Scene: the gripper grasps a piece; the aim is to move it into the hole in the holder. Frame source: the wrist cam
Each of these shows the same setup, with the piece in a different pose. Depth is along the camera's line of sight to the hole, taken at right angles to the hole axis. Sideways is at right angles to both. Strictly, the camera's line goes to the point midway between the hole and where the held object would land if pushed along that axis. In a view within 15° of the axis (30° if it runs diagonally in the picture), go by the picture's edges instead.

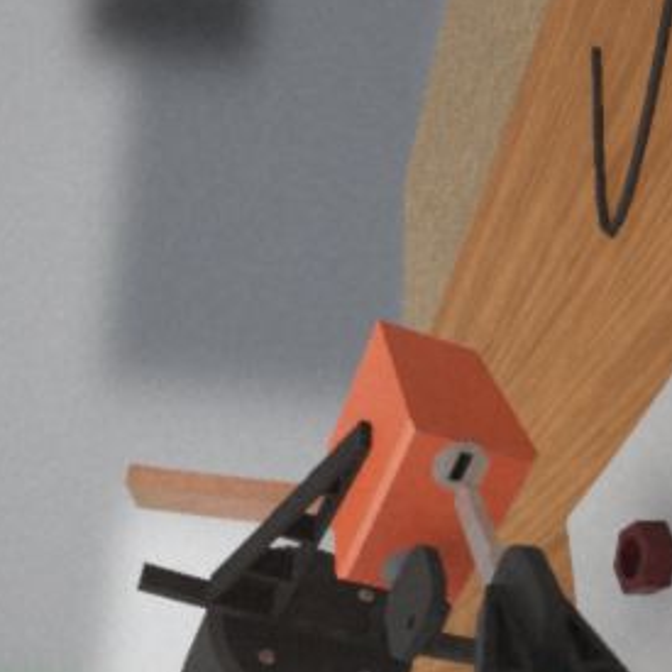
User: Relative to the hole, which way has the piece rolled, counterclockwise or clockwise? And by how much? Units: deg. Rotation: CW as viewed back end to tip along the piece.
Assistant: Counterclockwise, 8 degrees

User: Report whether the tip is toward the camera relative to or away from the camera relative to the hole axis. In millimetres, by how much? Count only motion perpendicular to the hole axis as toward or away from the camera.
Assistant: Toward, 0.8 mm

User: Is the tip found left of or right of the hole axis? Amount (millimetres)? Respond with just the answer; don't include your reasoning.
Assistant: Left, 1.0 mm
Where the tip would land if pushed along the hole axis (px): [455, 465]

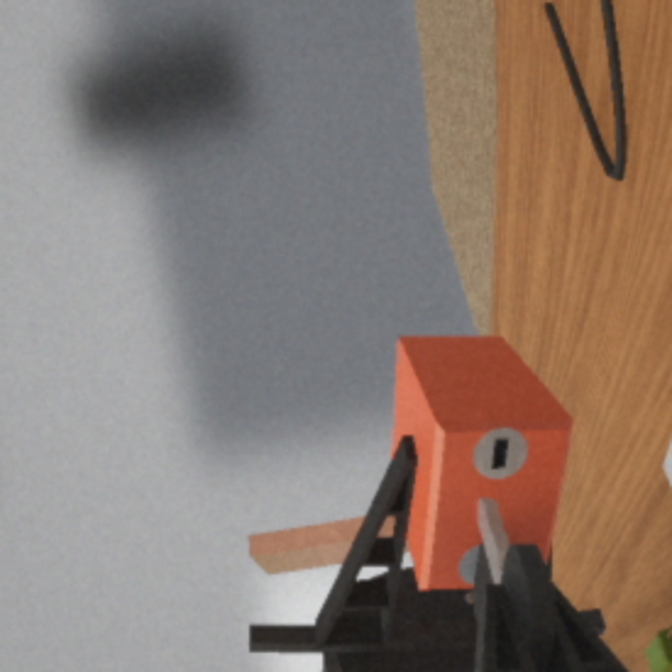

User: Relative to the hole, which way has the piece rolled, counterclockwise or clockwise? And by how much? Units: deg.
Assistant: Clockwise, 1 degree

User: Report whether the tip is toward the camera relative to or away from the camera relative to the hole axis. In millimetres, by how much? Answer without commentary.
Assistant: Away, 2.9 mm

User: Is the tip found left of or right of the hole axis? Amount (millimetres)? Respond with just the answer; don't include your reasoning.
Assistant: Left, 8.0 mm
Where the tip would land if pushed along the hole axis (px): [474, 479]

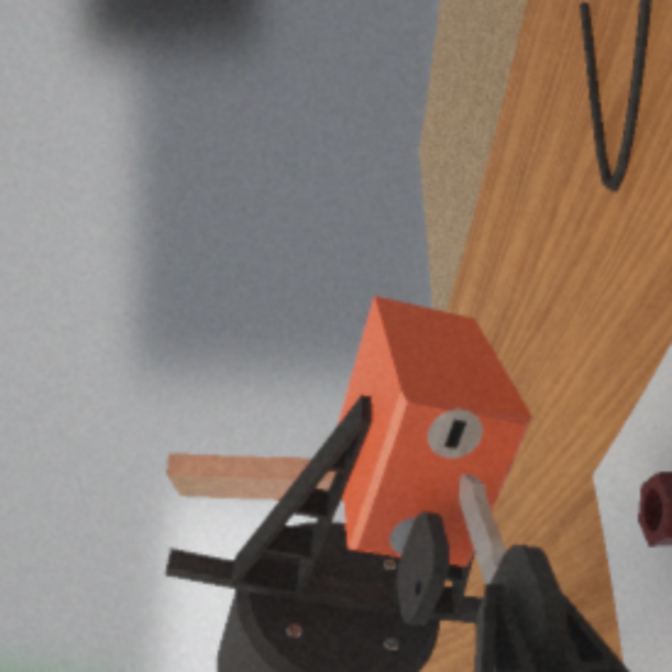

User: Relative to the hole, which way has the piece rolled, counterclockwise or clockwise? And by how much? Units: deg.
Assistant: Counterclockwise, 1 degree

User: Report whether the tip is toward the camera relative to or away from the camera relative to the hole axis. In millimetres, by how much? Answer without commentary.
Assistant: Away, 1.2 mm

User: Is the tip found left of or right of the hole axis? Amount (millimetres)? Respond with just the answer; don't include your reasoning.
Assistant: Left, 0.8 mm
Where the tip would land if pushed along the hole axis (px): [453, 439]

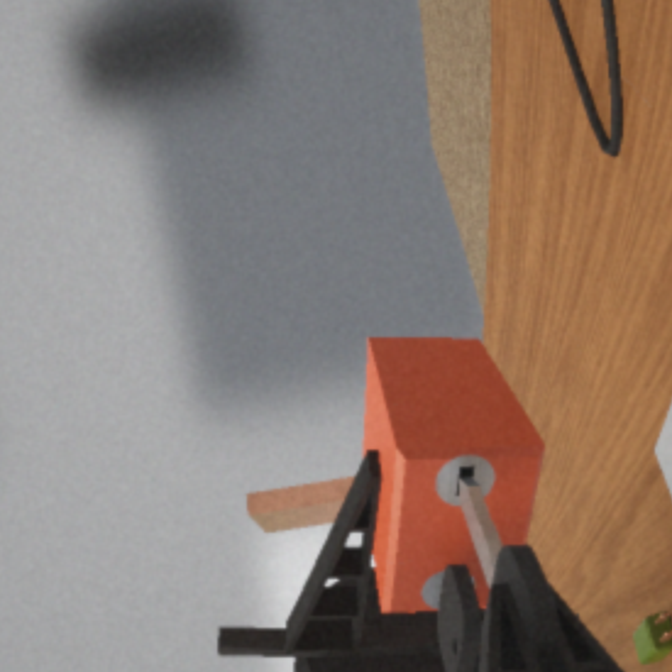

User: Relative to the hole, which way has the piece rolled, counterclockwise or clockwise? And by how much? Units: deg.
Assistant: 0 degrees

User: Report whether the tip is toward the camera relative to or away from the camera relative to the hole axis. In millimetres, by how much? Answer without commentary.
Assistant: 0.0 mm

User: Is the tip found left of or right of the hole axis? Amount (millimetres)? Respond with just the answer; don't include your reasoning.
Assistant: 0.0 mm
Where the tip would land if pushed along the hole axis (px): [465, 481]

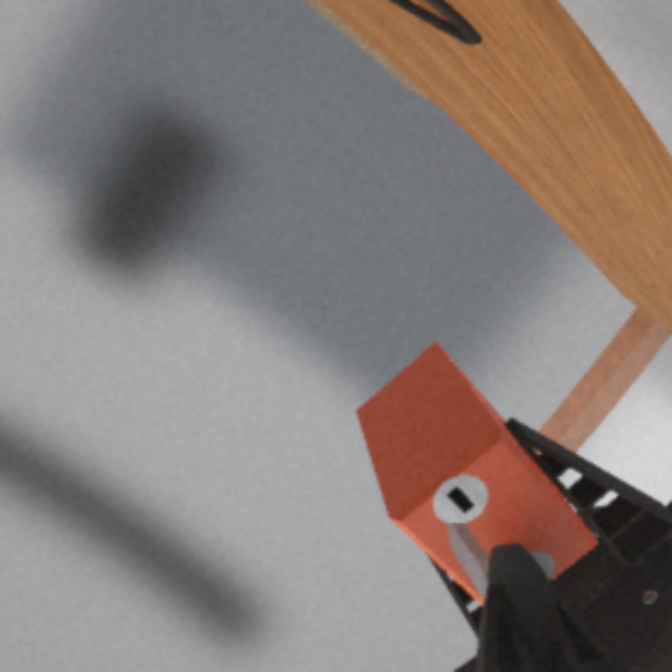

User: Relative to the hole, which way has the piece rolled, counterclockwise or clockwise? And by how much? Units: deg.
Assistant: Clockwise, 38 degrees

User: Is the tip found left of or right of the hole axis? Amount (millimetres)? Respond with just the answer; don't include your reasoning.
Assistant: Left, 4.0 mm
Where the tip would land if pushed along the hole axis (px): [444, 506]

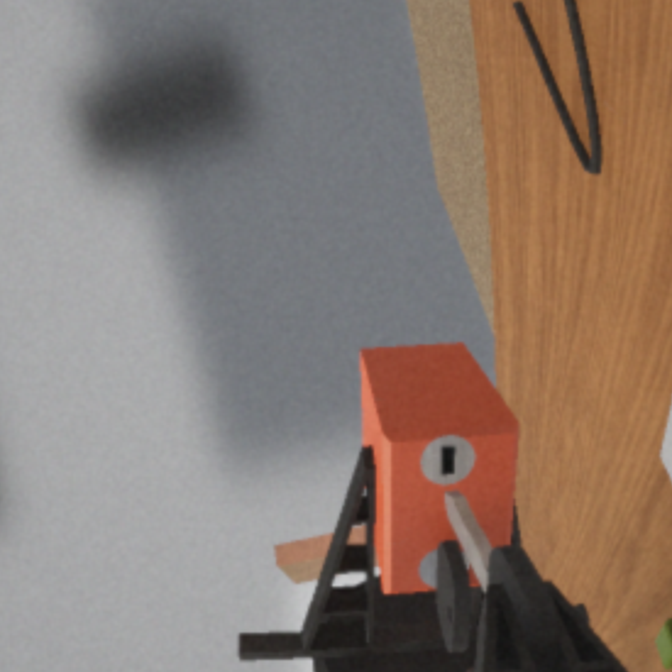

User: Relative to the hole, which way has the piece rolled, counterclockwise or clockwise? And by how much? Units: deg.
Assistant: Counterclockwise, 2 degrees

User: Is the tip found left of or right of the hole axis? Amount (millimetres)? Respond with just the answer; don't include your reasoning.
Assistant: Left, 2.3 mm
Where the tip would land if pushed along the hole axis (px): [438, 462]

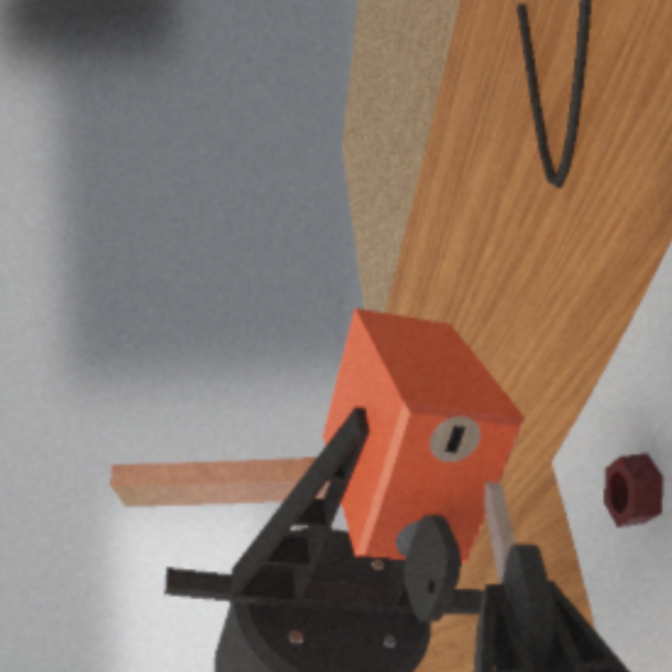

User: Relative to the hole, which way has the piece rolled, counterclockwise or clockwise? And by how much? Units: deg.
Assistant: Counterclockwise, 11 degrees

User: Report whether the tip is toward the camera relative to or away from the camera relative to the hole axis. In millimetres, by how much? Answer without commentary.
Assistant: Toward, 1.6 mm

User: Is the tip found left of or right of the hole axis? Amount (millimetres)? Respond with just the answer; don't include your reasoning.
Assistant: Right, 1.8 mm
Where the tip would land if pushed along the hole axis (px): [458, 431]

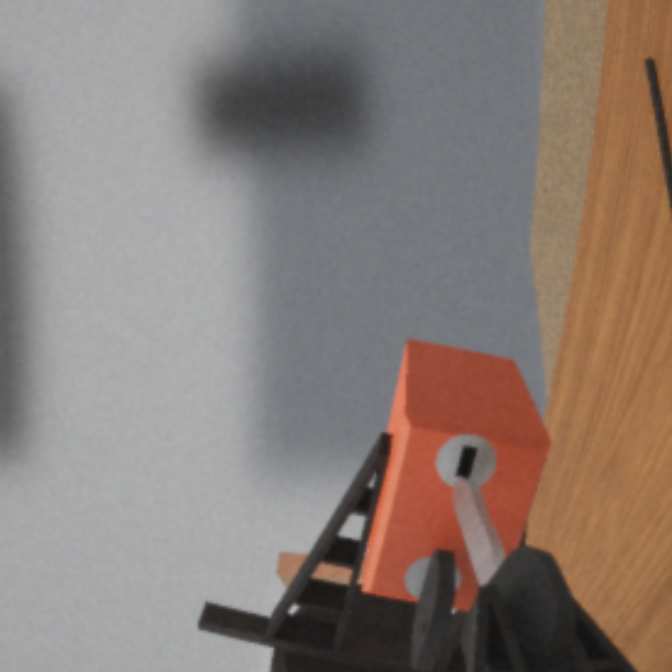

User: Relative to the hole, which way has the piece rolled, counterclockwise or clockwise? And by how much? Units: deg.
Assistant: Clockwise, 16 degrees

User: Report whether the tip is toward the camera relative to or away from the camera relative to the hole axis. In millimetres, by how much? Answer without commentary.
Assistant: Away, 3.5 mm

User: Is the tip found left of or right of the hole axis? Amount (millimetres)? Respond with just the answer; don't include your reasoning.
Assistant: Left, 1.4 mm
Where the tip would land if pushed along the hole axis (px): [462, 477]
